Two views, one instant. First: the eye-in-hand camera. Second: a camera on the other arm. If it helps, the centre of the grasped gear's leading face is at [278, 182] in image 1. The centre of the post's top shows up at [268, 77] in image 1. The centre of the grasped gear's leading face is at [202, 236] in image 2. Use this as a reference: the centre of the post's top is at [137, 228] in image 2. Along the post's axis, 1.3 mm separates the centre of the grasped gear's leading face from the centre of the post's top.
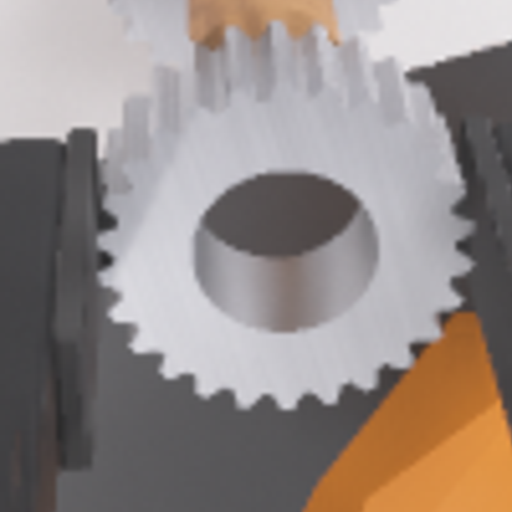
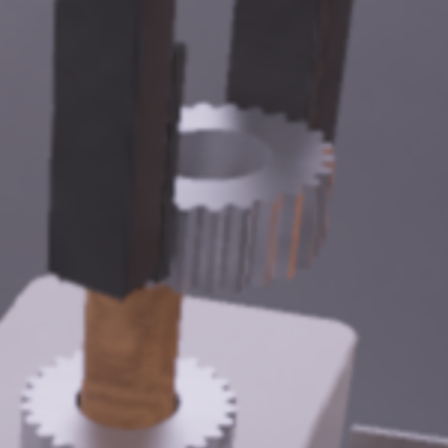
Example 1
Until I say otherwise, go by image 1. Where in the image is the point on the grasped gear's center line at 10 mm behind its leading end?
[284, 245]
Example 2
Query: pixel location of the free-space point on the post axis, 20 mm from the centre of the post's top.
[283, 200]
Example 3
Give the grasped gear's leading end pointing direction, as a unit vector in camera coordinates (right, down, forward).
[-0.04, -0.42, 0.90]
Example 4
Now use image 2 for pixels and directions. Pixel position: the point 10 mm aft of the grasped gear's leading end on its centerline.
[208, 162]
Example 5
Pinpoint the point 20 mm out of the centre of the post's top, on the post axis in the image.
[146, 81]
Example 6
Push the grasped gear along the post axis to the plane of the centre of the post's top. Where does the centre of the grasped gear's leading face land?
[201, 245]
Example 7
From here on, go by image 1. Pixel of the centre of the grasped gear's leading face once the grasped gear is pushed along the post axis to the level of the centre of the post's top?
[277, 174]
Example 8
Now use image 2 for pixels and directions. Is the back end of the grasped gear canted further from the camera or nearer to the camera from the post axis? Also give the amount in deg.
0°
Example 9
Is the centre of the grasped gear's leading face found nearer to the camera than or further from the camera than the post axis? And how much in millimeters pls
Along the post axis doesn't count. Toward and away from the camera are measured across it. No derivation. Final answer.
nearer, 4.1 mm
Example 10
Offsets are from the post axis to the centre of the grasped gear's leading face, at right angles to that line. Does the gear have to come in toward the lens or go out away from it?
out
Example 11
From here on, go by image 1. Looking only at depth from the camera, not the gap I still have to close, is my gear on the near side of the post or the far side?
It's on the far side.
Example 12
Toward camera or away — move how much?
9.0 mm toward the camera.
